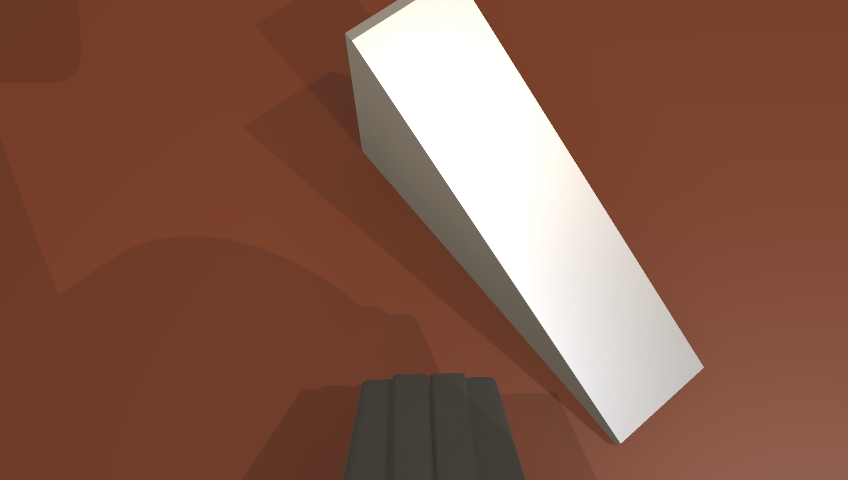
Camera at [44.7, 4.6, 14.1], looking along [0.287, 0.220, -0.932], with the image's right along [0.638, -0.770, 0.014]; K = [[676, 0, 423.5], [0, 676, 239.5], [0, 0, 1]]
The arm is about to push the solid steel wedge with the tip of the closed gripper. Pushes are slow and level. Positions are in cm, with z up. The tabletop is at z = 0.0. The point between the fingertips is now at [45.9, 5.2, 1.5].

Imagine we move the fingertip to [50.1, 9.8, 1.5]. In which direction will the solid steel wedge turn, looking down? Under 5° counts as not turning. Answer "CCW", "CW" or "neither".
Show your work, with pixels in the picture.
The push goes from [428, 419] to [389, 124].
In the picture, it goes mostly up.
The center of mass is at [491, 186].
The push's line passes left of the center of mass.
Pushing up, left of the center of mass, turns it clockwise.
Answer: CW

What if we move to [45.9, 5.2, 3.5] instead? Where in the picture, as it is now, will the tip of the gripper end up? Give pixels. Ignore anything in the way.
[431, 404]
